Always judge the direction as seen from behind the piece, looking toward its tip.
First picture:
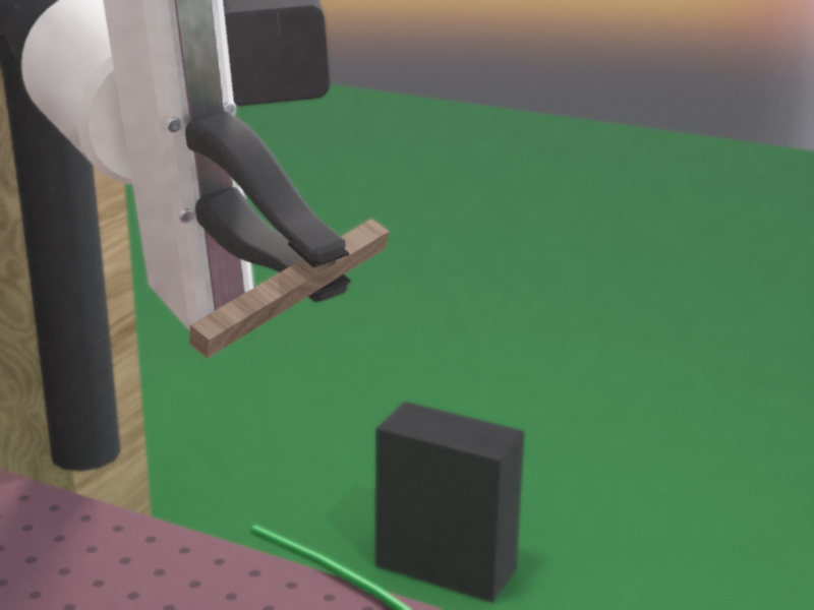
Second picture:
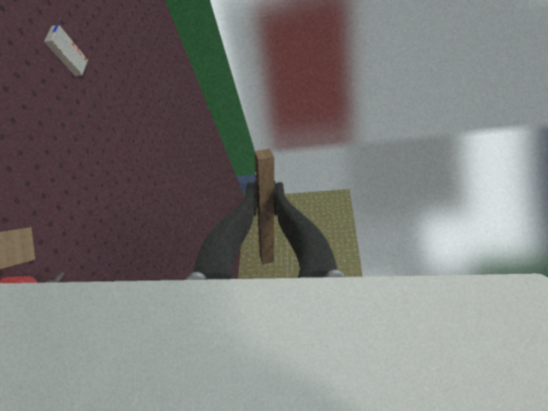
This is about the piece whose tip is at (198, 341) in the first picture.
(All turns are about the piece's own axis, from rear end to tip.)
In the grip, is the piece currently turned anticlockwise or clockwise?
Anticlockwise
